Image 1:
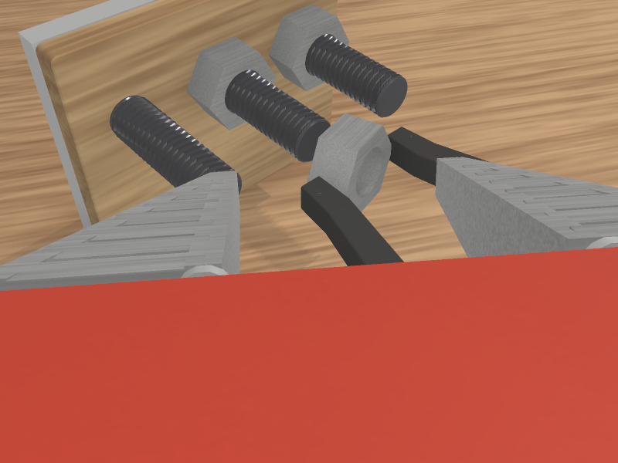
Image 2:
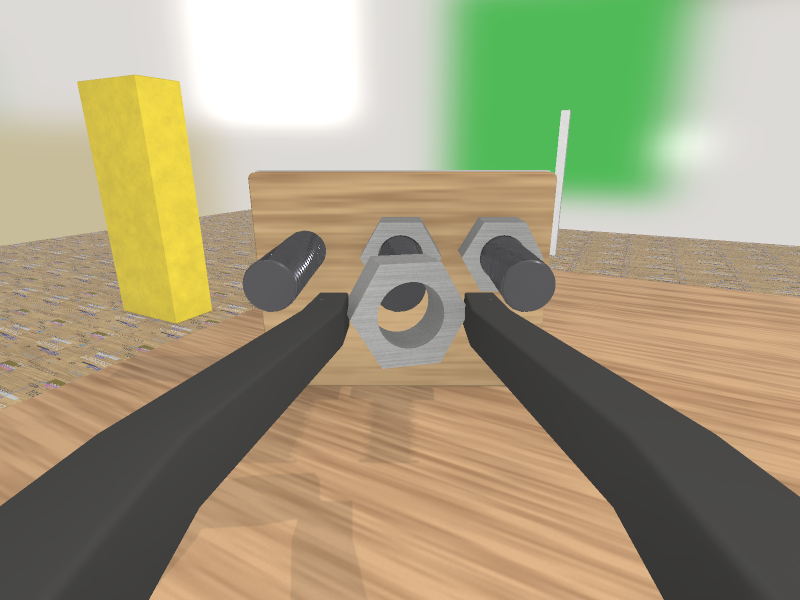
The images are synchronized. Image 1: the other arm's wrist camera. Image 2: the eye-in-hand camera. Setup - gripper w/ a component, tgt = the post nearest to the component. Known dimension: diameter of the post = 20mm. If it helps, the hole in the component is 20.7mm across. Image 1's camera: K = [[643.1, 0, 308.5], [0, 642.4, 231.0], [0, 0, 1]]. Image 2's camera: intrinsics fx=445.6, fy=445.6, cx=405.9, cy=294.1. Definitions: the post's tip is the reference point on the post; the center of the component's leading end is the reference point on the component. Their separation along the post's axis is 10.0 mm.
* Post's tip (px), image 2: [399, 286]
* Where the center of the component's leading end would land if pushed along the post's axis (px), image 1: [314, 146]
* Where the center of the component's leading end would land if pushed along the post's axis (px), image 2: [399, 293]
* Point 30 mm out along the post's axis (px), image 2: [397, 316]
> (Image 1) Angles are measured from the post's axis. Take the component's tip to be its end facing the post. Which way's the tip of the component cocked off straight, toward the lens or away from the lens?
Toward
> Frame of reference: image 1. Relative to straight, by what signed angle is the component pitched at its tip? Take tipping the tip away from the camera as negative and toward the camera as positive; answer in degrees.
+6°
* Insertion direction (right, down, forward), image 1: [-0.67, -0.54, 0.50]
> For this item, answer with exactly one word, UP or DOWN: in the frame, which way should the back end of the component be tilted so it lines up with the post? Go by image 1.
DOWN
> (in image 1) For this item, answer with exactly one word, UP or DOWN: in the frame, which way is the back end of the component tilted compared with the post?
UP
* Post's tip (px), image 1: [315, 141]
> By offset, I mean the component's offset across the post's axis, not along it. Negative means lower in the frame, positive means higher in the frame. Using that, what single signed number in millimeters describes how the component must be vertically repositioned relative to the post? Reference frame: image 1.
+1.5 mm
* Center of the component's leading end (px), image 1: [332, 158]
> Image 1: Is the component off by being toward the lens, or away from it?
Away from the lens, 1.7 mm.
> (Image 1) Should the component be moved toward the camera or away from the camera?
toward the camera
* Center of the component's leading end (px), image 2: [398, 302]
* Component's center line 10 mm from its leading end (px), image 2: [405, 309]
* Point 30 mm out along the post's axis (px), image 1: [369, 179]
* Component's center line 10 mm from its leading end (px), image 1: [353, 166]
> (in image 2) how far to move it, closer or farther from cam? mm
closer, 2.3 mm
